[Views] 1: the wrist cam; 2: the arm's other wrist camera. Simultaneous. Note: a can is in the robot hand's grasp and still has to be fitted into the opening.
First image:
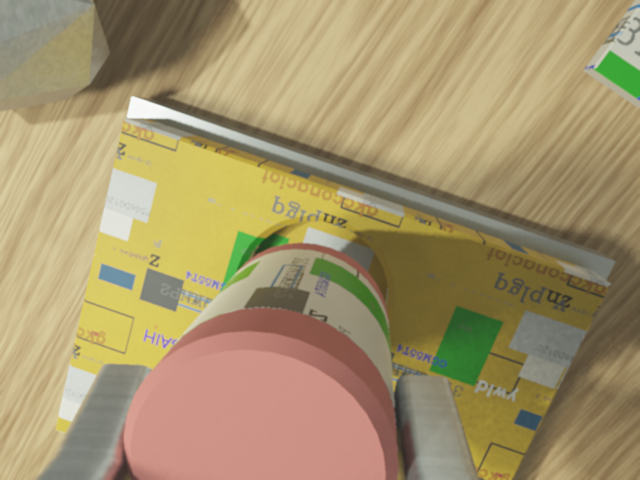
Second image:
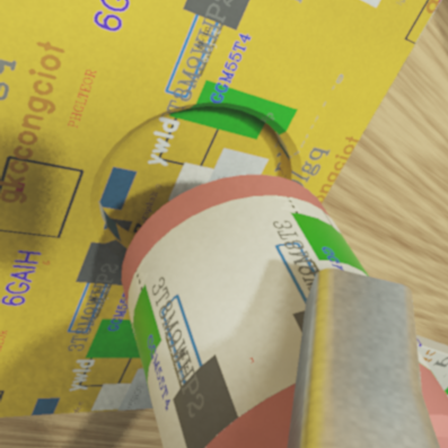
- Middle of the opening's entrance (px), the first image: (313, 295)
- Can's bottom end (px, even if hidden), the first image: (304, 321)
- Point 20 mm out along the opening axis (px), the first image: (304, 320)
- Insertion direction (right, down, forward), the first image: [0.10, -0.23, 0.97]
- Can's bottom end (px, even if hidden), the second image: (230, 255)
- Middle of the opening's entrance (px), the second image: (204, 196)
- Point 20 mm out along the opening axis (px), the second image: (229, 253)
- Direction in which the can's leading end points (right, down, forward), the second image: [-0.44, -0.63, 0.64]
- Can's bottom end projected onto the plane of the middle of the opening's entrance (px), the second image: (204, 196)
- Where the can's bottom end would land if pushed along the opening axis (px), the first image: (313, 295)

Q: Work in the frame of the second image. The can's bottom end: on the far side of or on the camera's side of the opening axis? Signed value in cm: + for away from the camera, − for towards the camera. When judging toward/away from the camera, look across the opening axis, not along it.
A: 0.00
